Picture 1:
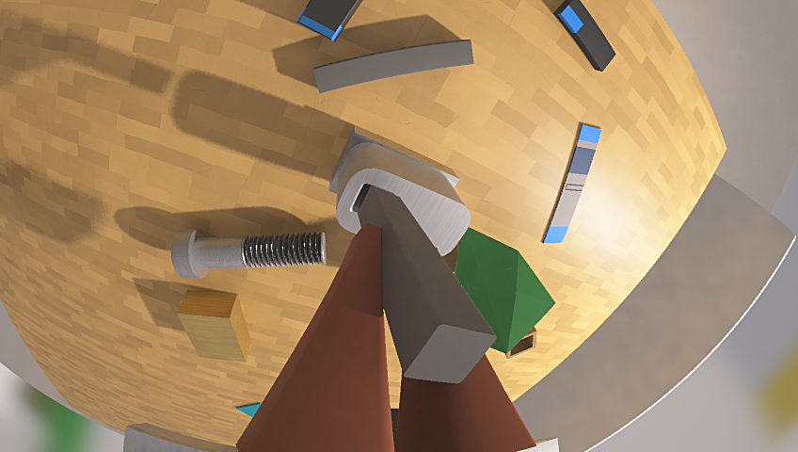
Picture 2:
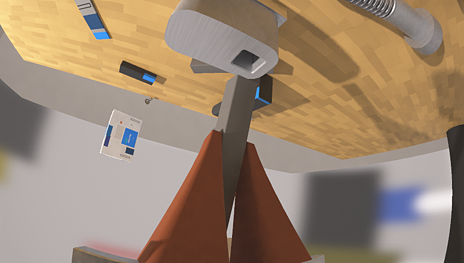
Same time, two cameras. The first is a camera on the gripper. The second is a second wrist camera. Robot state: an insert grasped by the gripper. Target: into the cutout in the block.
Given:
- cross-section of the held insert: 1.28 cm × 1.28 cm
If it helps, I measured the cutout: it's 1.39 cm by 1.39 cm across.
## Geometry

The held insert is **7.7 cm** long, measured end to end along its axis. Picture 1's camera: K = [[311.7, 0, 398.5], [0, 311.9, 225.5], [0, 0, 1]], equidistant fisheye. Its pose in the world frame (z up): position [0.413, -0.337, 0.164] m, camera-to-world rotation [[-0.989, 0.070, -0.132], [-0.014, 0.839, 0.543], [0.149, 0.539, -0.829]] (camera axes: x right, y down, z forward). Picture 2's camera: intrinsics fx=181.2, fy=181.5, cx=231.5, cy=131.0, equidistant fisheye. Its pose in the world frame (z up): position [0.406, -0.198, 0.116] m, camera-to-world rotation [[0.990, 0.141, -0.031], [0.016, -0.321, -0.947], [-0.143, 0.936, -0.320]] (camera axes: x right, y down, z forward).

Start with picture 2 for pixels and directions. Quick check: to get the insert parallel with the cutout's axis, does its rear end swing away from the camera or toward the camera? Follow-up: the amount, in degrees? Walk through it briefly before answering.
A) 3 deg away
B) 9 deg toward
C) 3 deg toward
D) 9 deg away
If it were straight, the insert would be seen about 56° from end-on
It's seen about 65° from end-on
Its rear end leans 65 - 56 = 9° away from the camera, so its leading end points toward the camera
So: B

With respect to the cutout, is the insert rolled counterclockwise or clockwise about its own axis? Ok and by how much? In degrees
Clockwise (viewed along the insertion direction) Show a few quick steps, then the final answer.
Across its leading end, its midline runs from (231, 78) to (251, 86)
Matched to the cutout, that would run from (231, 78) to (252, 86)
So it's rolled about 2° clockwise
So: Clockwise, 2 deg

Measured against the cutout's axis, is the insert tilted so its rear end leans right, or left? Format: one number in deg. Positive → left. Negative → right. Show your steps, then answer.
Leading end at (241, 82)
30 mm back along its center line: (230, 137)
If it were straight, that would be at (234, 135)
The difference has a component of 4.1 px left
At about 2.08 px/mm, that's 4.1 / 2.08 = 2.0 mm
Its rear end leans asin(2.0 / 30) = 4° that way, so its leading end points right
So: +4

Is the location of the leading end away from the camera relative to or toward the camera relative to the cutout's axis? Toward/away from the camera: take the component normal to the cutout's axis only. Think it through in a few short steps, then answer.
Picture 2: leading end at (241, 82), cutout at (248, 62)
Picture 1: leading end at (379, 206), cutout at (372, 203)
Let g be the gap along the axis, d the offset away from picture 2's camera, and s the offset to the right in picture 2
s ≈ -1.7 mm
In picture 2 it looks 11.3 mm out along the axis: 0.75 g + 0.66 d + 0.01 s = 11.3
In picture 1 it looks 1.5 mm out along the axis: 0.48 g - 0.87 d - 0.1 s = 1.5
Solving: g = 11.1 mm, d = 4.6 mm
So: Away

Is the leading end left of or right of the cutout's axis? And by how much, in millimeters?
Left, 1.7 mm

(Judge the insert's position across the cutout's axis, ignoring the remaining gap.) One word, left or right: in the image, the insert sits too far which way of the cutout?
left

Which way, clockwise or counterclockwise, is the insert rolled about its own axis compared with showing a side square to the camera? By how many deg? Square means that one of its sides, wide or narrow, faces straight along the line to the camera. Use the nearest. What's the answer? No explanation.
Clockwise, 25 deg
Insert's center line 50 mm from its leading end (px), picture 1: (412, 276)
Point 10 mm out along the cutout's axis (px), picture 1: (374, 215)
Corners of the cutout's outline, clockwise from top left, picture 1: (364, 183), (394, 195), (380, 221), (350, 210)
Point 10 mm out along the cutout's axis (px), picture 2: (246, 76)
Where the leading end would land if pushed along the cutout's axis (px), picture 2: (244, 67)
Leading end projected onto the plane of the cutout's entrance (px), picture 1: (376, 193)
